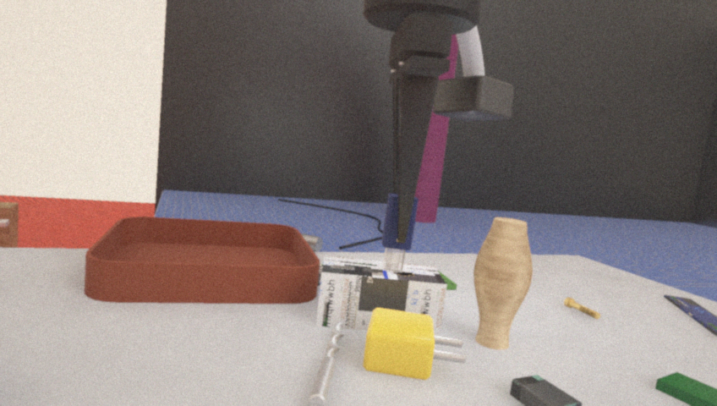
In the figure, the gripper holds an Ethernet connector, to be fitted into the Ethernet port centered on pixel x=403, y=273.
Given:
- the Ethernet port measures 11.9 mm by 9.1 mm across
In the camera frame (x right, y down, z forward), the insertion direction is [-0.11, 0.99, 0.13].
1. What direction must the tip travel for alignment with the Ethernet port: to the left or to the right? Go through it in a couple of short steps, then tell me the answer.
Tip at [392, 270], Ethernet port at [403, 273]
Gap along the axis ≈ 1.2 mm
Pushed straight in, it lands at [392, 272]
Its miss has a component of 11.3 px to the left
Scale that way ≈ 1.61 px/mm
Offset = 11.3 / 1.61 = 7.0 mm
So: right
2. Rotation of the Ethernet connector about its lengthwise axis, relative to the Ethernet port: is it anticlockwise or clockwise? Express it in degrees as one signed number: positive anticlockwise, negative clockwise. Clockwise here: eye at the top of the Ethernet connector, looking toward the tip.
2
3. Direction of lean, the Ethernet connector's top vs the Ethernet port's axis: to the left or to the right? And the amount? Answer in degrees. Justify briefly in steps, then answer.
Tip at [392, 270]
20 mm back along its center line: [396, 239]
If it were straight, that would be at [396, 239]
The difference has a component of 0.8 px to the right
At about 1.62 px/mm, that's 0.8 / 1.62 = 0.5 mm
Its top leans asin(0.5 / 20) = 1° that way, so its tip points to the left
So: 1° right
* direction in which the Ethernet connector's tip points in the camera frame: [-0.14, 0.98, 0.12]
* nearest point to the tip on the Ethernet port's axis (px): [403, 271]
